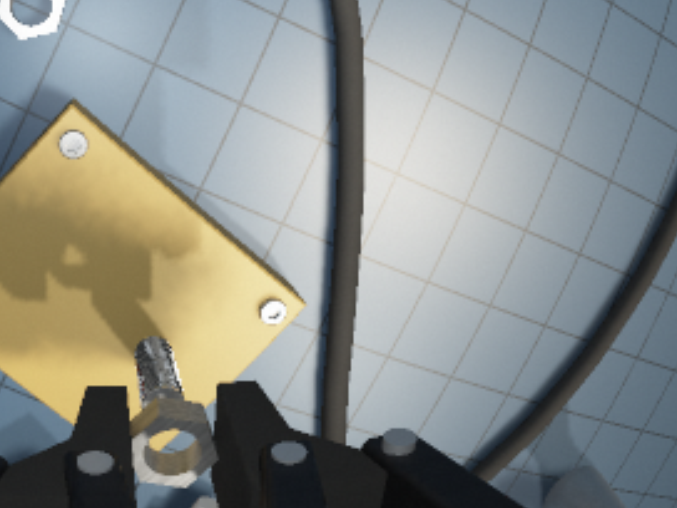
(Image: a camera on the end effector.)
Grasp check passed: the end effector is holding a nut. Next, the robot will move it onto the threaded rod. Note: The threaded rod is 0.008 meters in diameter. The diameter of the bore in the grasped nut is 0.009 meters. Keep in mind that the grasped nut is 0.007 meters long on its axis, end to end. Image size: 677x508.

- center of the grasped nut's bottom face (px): [170, 431]
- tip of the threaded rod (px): [163, 405]
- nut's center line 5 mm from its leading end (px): [171, 447]
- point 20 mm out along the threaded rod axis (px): [174, 465]
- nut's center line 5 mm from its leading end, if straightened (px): [173, 446]
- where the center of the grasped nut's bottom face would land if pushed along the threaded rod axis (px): [164, 399]

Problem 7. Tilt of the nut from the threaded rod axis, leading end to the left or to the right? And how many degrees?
right, 3°

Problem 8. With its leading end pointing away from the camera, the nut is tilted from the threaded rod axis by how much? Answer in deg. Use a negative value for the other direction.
-1

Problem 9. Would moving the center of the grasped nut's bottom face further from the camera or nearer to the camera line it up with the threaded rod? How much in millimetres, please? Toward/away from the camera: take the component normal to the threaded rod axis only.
further, 1.4 mm

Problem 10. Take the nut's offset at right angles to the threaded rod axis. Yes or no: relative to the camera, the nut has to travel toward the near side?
No
